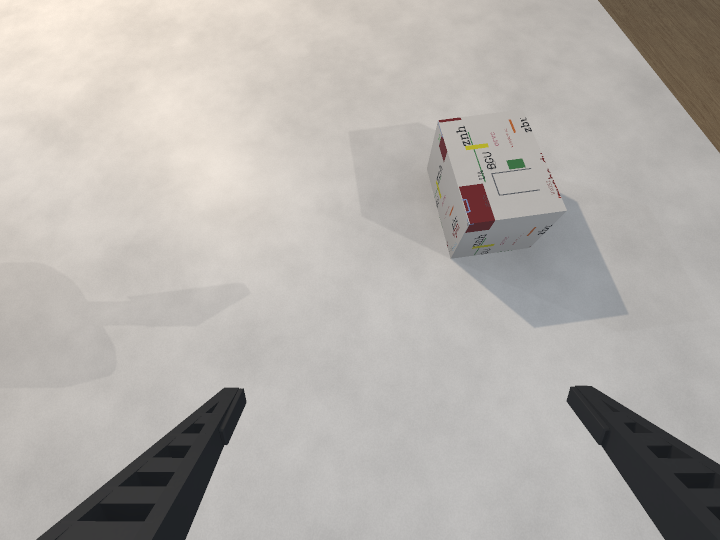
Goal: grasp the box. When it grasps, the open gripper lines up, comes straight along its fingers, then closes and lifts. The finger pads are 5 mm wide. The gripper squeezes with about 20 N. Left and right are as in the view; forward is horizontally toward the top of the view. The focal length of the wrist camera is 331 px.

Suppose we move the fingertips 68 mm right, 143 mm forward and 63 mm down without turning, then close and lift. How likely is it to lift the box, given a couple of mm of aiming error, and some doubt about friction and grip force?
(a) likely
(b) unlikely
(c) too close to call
a

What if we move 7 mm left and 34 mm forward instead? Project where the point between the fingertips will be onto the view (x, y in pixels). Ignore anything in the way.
(377, 281)

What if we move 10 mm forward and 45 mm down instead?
(394, 373)

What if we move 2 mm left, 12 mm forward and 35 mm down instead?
(390, 365)

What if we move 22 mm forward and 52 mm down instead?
(391, 345)
